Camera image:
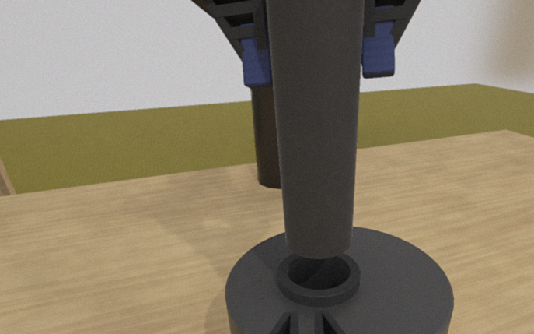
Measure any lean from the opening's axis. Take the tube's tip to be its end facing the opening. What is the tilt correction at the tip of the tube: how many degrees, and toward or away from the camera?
6° toward the camera

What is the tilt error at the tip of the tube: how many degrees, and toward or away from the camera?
6° away from the camera

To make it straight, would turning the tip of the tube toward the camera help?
Yes

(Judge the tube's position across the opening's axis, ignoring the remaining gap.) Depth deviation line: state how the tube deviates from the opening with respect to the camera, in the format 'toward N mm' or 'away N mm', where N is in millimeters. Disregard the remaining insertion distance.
toward 6.8 mm
